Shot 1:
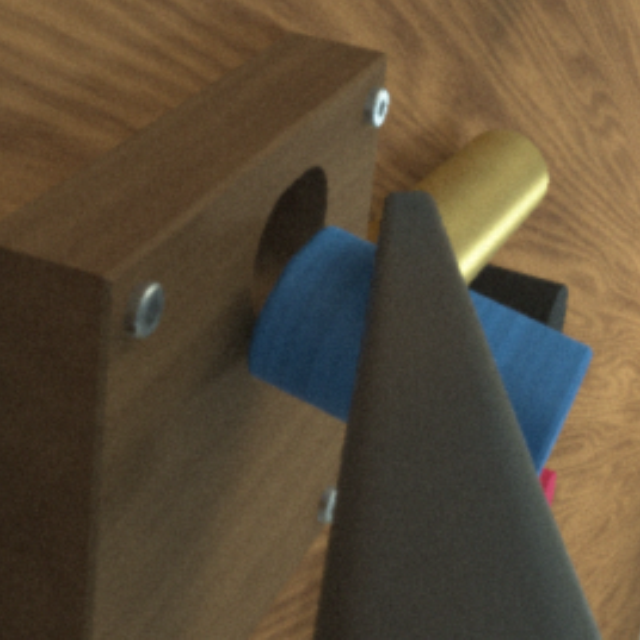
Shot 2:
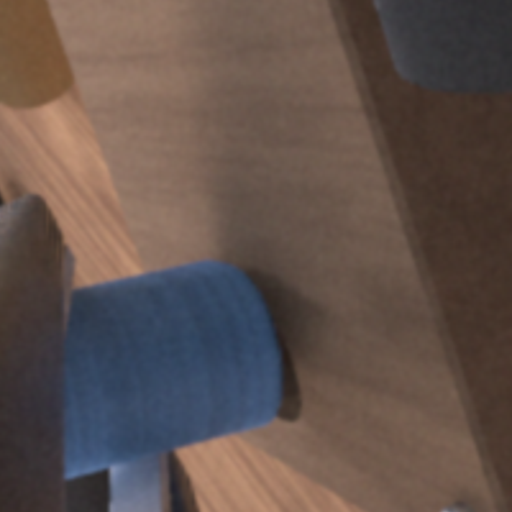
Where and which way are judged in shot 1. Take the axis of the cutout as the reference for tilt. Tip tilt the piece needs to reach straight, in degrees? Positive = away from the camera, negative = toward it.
+5°

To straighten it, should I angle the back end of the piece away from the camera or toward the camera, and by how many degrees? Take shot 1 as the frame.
Toward the camera, 5 degrees

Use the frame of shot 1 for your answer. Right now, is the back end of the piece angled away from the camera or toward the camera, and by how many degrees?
Away from the camera, 5 degrees

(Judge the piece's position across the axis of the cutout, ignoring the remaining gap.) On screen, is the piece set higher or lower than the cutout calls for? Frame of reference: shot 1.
lower

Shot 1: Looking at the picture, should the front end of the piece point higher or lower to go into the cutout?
lower

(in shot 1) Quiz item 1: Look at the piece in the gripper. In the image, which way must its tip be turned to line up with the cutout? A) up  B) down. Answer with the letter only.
B

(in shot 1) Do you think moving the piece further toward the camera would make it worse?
Yes

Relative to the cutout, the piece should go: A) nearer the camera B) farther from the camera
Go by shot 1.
B
